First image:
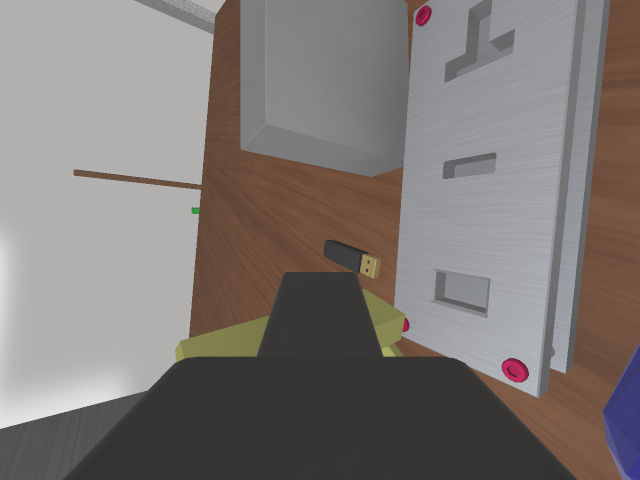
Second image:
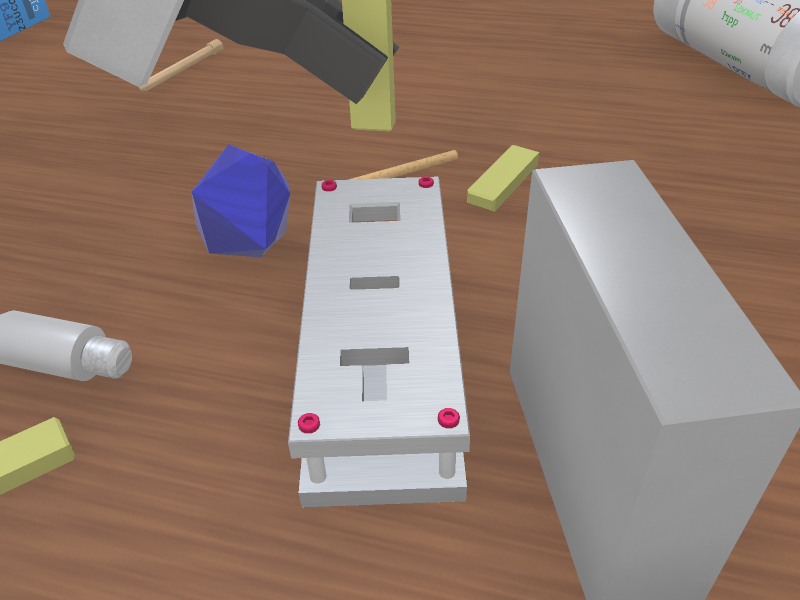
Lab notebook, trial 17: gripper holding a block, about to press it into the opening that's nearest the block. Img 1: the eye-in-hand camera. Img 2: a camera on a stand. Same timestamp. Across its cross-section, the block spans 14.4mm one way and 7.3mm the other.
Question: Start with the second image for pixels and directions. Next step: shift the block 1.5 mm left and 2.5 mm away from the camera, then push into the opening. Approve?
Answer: Not yet. That move goes the wrong way. Swing the block's tail end 7° toward the camera, pivoting on its leading end. Roll it 13° counterclockwise, as seen from its tail end. Shift the block 1.5 mm left and 2.5 mm toward the camera. Then push it straight in.
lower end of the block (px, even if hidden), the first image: (383, 311)
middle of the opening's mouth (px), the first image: (457, 291)
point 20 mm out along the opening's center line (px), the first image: (421, 297)
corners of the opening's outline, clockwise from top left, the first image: (434, 271), (486, 281), (483, 313), (432, 299)
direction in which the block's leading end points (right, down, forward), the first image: [0.82, -0.10, 0.56]
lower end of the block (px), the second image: (373, 127)
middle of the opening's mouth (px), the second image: (374, 212)
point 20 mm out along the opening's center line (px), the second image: (371, 166)
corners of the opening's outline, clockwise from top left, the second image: (352, 205), (397, 203), (397, 219), (351, 220)
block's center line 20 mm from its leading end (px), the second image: (370, 71)
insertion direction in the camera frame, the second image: [0.03, 0.74, 0.67]
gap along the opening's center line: 34.5 mm
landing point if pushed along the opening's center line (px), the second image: (378, 208)
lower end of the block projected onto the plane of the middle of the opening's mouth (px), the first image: (452, 297)
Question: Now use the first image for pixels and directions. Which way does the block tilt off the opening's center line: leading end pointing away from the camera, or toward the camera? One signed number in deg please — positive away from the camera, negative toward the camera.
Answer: -3
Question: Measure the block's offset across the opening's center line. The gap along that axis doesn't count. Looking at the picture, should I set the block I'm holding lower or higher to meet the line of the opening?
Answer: higher
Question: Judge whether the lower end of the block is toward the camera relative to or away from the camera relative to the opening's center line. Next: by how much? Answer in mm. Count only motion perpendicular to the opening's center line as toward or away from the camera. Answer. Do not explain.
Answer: away, 2.3 mm
